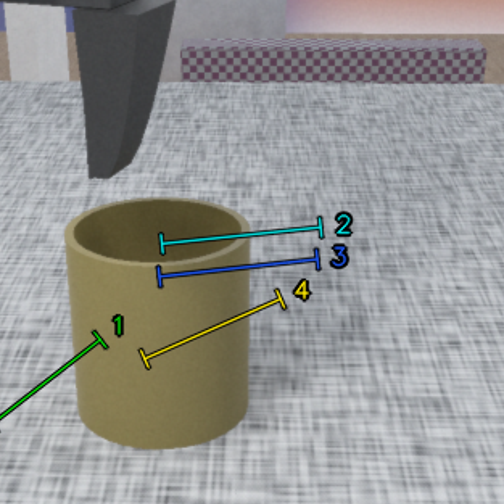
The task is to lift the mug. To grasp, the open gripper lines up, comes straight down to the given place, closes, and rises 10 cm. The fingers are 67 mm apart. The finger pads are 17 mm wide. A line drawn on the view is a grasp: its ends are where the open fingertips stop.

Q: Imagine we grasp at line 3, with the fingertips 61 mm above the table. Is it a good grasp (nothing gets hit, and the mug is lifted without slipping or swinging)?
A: Yes
